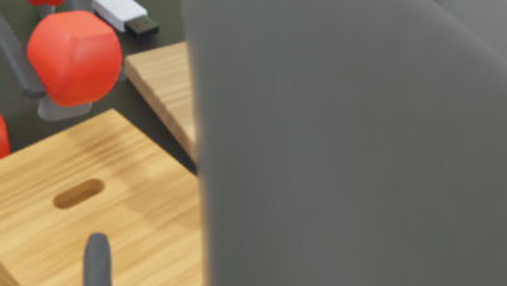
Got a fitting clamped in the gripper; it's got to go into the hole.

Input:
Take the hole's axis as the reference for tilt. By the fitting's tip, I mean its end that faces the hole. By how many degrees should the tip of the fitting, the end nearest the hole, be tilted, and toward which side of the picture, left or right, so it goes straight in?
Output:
11° to the right
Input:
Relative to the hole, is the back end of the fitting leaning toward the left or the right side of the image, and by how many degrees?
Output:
Toward the right side, 11 degrees
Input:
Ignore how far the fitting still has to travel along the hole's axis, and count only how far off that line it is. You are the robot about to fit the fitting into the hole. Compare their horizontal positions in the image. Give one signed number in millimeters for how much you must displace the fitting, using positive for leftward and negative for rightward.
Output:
-3.3 mm
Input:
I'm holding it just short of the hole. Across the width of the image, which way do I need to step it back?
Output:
To the right.
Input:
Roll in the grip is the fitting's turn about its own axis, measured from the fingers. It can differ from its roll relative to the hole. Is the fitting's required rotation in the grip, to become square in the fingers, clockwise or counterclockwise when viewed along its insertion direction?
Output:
Clockwise
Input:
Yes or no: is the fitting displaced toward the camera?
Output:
No
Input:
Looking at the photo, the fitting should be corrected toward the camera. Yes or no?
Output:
Yes
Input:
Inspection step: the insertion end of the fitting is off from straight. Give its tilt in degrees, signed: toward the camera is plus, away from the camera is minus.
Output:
7°
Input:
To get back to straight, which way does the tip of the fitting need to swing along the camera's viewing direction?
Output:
Away from the camera
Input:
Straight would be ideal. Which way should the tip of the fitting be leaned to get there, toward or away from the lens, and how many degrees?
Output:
Away from the lens, 7°
